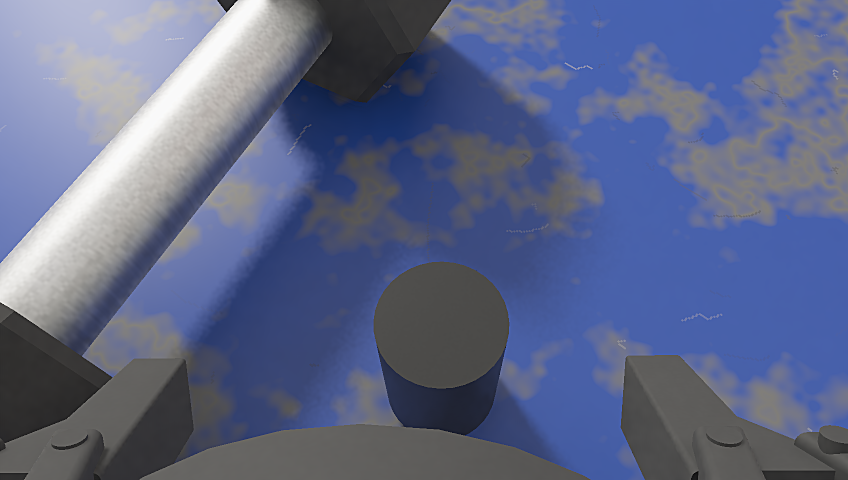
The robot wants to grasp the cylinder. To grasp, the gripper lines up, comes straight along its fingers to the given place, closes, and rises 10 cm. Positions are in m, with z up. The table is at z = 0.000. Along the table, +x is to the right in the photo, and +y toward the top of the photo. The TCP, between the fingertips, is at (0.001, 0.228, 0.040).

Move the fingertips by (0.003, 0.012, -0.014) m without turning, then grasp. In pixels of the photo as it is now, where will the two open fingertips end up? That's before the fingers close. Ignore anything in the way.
(234, 359) and (616, 356)

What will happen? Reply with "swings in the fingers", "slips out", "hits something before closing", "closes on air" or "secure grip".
secure grip

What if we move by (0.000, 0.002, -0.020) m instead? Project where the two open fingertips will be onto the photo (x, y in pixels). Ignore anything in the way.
(221, 414) and (599, 412)

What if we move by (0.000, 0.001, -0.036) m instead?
(239, 437) and (588, 435)

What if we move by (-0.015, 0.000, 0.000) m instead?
(105, 396) and (536, 394)
